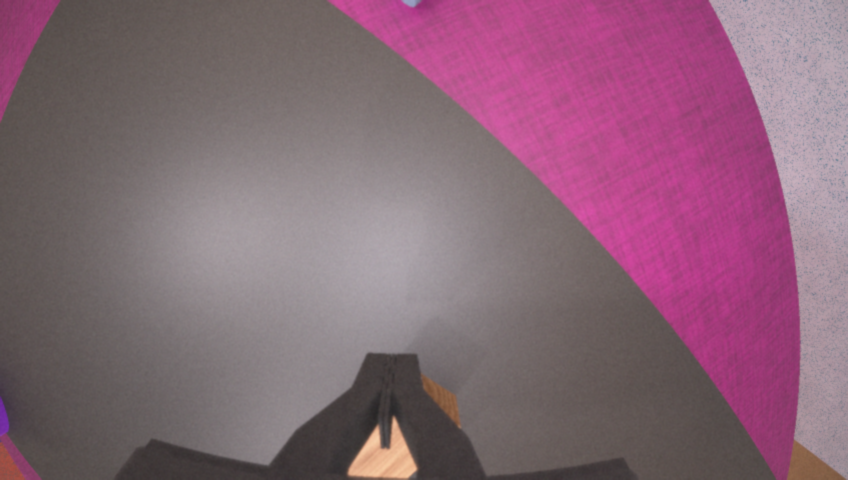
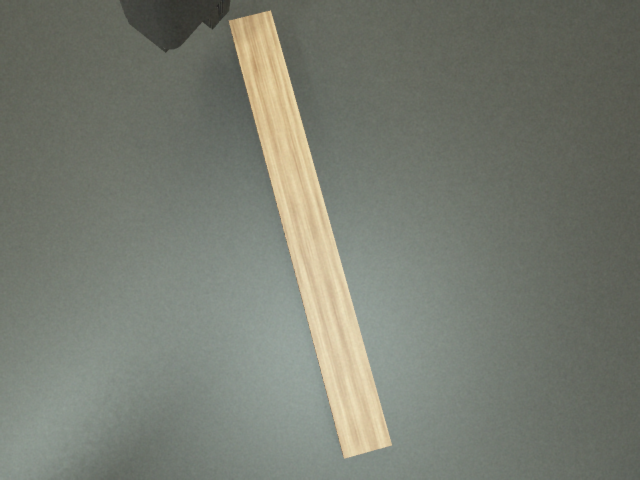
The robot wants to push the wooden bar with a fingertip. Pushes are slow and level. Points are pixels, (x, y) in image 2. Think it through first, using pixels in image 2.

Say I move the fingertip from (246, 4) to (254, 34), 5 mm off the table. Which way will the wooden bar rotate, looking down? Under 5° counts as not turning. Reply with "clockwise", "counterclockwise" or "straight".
Center of mass: (305, 223)
The line of the push goes through the center of mass.
That leaves almost no lever to turn it.
Answer: straight
